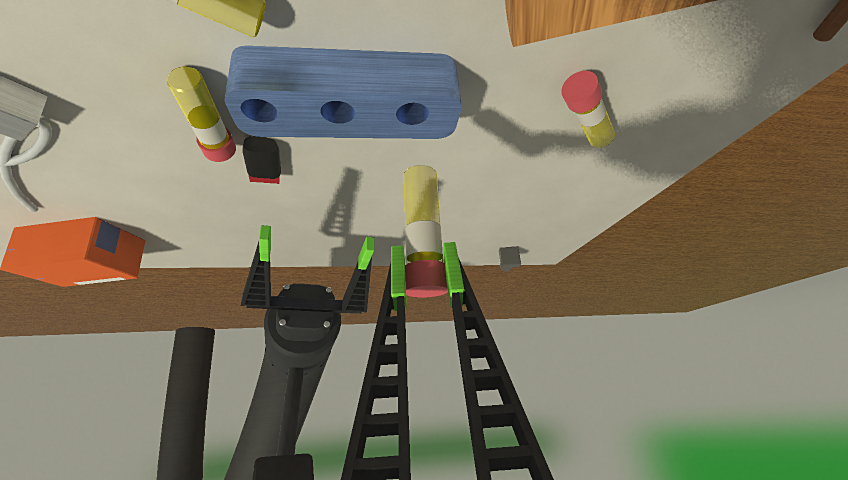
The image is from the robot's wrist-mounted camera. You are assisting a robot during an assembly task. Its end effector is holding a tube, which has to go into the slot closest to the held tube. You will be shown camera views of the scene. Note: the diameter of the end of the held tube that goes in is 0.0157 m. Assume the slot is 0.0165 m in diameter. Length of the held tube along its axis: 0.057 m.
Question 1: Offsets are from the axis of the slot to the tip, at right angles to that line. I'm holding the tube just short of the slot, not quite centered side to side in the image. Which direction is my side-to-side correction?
Leftward.
